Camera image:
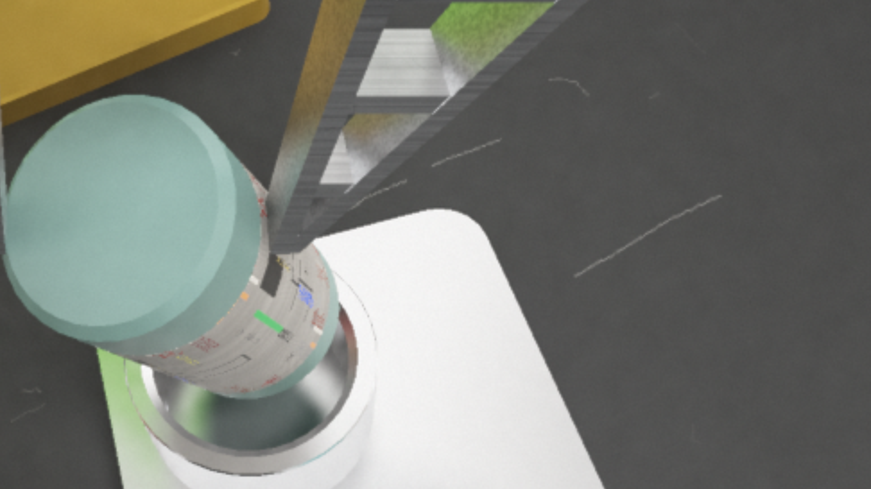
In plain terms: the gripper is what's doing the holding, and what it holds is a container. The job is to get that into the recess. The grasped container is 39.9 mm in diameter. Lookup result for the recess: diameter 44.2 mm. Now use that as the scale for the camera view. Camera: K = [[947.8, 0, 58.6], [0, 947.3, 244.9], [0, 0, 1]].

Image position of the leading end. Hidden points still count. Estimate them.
[249, 309]
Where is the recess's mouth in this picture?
[246, 352]
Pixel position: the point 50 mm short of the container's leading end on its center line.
[166, 252]
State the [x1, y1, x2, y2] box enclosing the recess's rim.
[150, 266, 348, 447]
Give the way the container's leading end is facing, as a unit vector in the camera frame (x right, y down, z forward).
[0.46, 0.26, 0.85]
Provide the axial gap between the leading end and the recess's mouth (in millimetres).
8.4 mm
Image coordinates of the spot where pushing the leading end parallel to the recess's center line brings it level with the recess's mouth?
[252, 325]
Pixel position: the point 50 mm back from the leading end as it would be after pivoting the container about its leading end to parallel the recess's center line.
[226, 188]
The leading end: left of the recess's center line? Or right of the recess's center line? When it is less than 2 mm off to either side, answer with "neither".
right
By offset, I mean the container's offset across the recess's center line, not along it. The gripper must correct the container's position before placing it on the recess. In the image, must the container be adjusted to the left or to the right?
To the left
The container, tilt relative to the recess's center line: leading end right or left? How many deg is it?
right, 14°
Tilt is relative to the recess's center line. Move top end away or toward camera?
away
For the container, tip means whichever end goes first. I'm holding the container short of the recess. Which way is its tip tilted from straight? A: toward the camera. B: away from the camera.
B
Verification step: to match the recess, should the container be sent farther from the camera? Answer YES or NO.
NO
